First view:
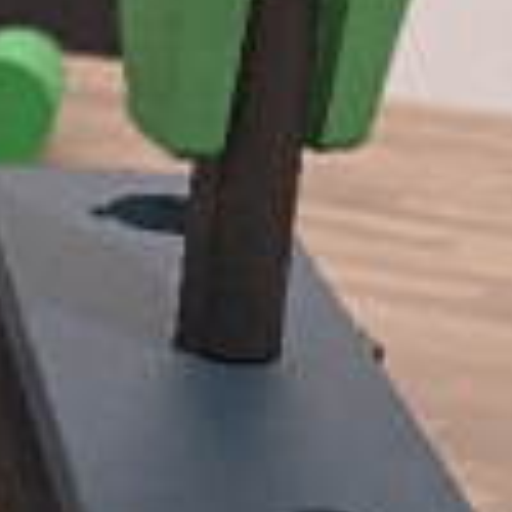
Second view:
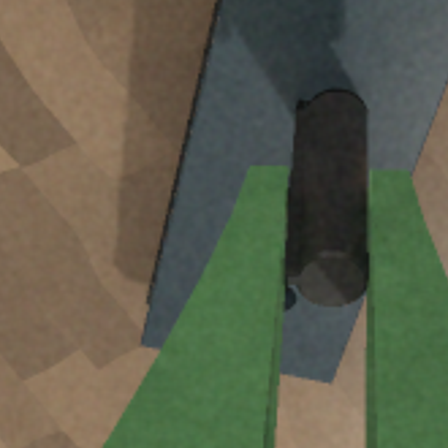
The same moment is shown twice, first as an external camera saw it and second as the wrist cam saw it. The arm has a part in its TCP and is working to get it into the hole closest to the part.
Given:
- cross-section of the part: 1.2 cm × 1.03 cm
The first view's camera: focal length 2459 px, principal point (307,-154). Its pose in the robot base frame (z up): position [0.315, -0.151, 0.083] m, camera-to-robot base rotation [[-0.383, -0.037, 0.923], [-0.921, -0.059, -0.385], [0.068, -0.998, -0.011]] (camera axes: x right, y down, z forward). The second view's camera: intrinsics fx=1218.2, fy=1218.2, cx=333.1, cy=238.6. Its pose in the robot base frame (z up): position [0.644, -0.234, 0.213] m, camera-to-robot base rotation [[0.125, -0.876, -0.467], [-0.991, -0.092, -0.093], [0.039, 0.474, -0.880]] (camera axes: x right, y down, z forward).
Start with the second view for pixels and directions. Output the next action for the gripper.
Turn the part 13.6 degrees clockwise, as seen from its rear end. Then push it straight in.
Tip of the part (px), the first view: (234,345)
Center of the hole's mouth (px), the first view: (234,347)
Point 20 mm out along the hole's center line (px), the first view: (253,175)
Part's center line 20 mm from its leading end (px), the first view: (253,174)
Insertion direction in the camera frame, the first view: [-0.11, 0.98, 0.19]
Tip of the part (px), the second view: (336,116)
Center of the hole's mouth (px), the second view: (336,115)
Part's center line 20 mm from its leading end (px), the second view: (334,186)
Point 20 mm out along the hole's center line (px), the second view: (335,185)
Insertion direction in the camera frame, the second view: [0.01, -0.62, 0.78]
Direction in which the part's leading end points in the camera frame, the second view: [0.02, -0.62, 0.78]
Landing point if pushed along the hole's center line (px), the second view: (336,115)
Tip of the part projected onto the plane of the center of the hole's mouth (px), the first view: (234,347)
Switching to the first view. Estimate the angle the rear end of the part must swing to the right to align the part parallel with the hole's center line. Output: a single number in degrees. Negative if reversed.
+0.4
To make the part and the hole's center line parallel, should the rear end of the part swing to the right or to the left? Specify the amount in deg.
0.4 degrees right
